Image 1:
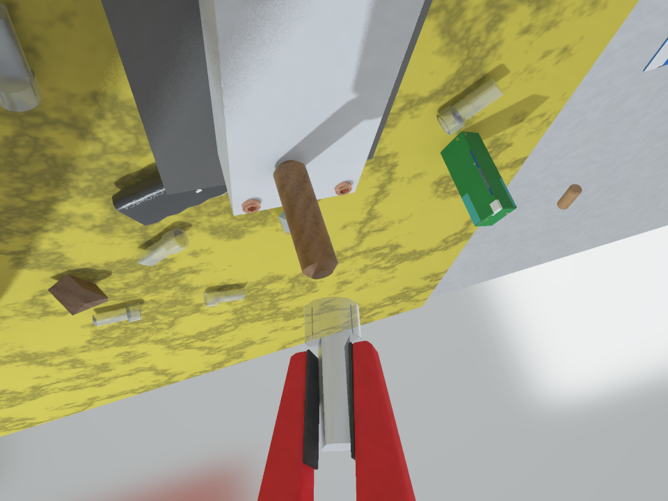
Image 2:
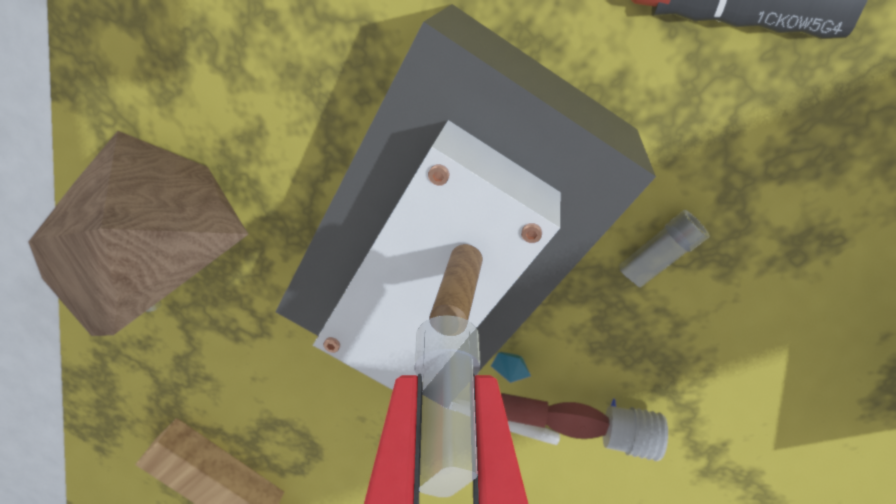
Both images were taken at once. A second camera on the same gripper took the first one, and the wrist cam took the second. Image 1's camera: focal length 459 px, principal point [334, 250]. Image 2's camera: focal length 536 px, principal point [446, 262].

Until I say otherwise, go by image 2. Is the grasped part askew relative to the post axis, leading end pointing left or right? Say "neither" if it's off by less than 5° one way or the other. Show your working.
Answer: Leading end at [447, 334]
30 mm back along its center line: [447, 464]
If it were straight, that would be at [416, 440]
The difference has a component of 36.9 px right
At about 5.54 px/mm, that's 36.9 / 5.54 = 6.7 mm
Its back end leans asin(6.7 / 30) = 13° that way, so its leading end points left
Final answer: left
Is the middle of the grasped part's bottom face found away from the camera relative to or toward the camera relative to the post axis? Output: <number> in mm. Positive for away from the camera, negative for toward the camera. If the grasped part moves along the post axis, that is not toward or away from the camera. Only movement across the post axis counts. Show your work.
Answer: Image 2: leading end at [447, 334], post at [446, 325]
Image 1: leading end at [331, 307], post at [322, 274]
Let g be the gap along the axis, d the offset away from image 2's camera, and s the offset to the right in image 2
s ≈ 0.7 mm
In image 2 it looks 1.9 mm out along the axis: 0.63 g + 0.77 d = 1.9
In image 1 it looks 8.8 mm out along the axis: 0.95 g - 0.32 d + 0.02 s = 8.8
Solving: g = 7.9 mm, d = -4.0 mm
Final answer: -4.0
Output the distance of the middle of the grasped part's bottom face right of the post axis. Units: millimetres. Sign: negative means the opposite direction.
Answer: 0.7
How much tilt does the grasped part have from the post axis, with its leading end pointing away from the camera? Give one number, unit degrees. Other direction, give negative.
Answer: -11
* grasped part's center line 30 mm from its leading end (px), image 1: [337, 430]
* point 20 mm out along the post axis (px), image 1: [346, 349]
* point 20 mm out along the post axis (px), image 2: [429, 383]
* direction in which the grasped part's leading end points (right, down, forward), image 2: [0.00, -0.70, 0.71]
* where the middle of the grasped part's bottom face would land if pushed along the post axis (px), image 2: [453, 313]
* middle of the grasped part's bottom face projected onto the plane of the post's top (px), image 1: [322, 279]
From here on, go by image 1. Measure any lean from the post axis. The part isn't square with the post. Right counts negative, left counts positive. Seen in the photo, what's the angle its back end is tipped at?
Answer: 14°
